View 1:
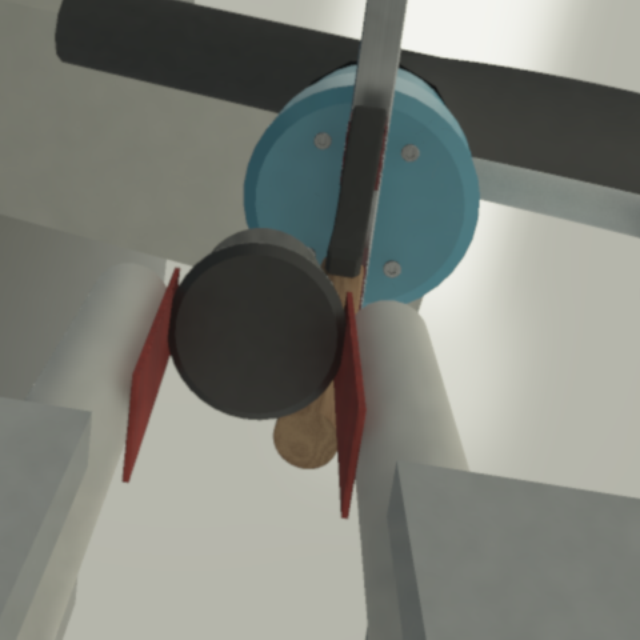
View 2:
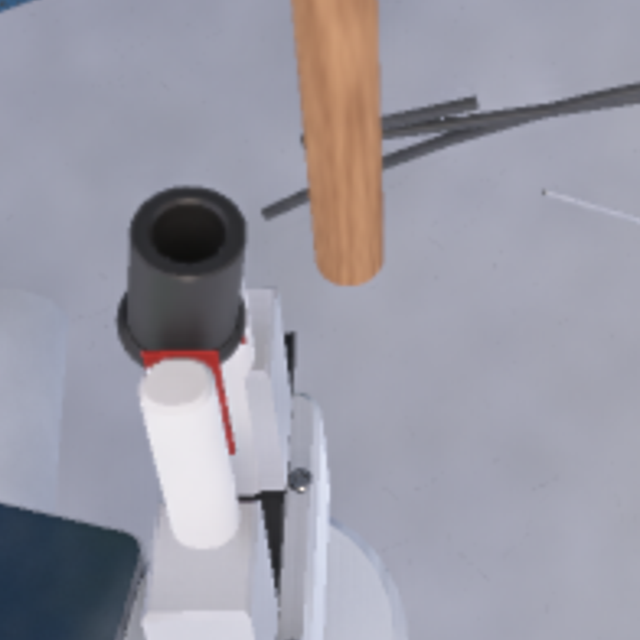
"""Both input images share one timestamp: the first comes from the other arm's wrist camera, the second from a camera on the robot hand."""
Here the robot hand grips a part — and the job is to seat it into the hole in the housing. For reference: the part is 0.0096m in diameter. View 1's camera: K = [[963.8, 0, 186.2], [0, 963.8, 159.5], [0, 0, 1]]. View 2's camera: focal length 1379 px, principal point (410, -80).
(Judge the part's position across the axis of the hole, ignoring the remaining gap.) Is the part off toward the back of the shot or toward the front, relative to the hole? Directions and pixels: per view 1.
Toward the back
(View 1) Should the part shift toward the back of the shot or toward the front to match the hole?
Toward the front
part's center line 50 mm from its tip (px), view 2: (335, 21)
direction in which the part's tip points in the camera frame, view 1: [-0.22, 0.20, -0.95]
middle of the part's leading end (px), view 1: (305, 439)
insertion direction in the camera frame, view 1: [-0.10, 0.07, -0.99]
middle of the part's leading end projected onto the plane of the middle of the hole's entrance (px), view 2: (341, 295)
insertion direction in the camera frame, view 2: [-0.15, 0.77, 0.63]
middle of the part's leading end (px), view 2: (349, 255)
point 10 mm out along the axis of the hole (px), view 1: (263, 276)
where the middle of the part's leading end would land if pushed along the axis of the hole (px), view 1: (306, 463)
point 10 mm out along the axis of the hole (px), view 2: (192, 186)
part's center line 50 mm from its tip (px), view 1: (331, 316)
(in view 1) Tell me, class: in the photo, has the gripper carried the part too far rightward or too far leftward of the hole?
It has carried it too far rightward.
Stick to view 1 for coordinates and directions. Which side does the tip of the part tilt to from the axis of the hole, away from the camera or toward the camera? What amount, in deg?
away, 8 degrees
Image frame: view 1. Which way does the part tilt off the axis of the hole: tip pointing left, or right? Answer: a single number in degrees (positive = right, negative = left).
-7
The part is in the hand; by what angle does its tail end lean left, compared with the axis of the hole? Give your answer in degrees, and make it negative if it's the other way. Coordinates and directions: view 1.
-7
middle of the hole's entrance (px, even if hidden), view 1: (261, 290)
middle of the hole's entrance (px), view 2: (188, 230)
